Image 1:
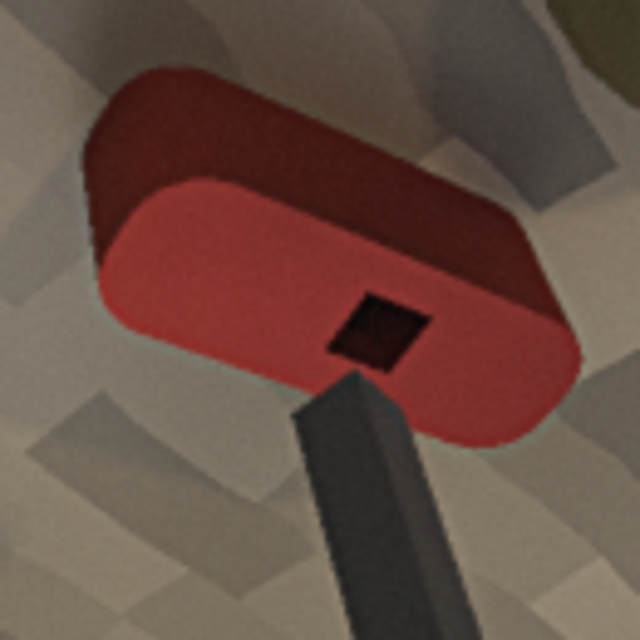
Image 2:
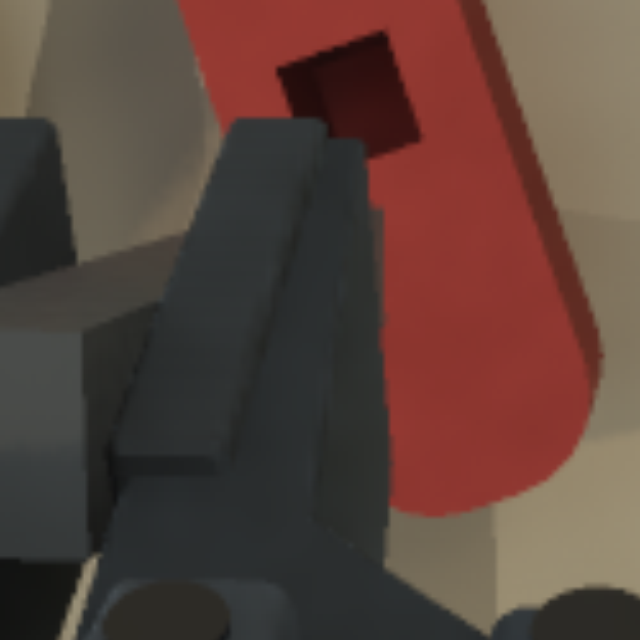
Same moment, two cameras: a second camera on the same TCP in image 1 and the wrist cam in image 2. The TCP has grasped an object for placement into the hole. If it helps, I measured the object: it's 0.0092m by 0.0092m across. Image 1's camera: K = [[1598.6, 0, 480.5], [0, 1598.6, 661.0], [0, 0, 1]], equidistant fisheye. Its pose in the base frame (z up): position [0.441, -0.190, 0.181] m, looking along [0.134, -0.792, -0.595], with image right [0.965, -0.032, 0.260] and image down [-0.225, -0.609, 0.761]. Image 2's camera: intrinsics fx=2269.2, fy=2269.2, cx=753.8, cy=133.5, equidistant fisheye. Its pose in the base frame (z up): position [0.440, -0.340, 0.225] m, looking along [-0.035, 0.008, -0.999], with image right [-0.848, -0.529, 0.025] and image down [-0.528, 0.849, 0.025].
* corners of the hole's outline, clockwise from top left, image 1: (367, 290), (434, 317), (388, 375), (322, 350)
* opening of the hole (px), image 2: (349, 104)
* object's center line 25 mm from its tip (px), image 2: (265, 296)
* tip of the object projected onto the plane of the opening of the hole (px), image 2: (368, 244)
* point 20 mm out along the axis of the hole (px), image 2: (310, 107)
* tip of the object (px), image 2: (326, 265)

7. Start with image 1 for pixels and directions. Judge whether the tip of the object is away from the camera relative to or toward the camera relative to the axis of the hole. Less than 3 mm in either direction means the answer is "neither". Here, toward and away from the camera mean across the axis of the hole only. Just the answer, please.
toward

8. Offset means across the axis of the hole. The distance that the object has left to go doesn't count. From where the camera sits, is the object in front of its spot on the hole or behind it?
in front
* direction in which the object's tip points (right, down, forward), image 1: [-0.26, -0.76, 0.60]
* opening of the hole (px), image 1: (378, 333)

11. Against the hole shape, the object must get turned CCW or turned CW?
CCW

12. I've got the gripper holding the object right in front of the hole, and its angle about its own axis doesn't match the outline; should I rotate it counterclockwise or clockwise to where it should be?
Rotate it 19° counterclockwise.
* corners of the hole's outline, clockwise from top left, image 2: (275, 68), (385, 28), (423, 140), (313, 179)
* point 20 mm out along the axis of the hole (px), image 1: (415, 439)
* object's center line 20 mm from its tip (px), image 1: (387, 539)
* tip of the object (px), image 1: (347, 411)
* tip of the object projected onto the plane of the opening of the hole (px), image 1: (309, 288)
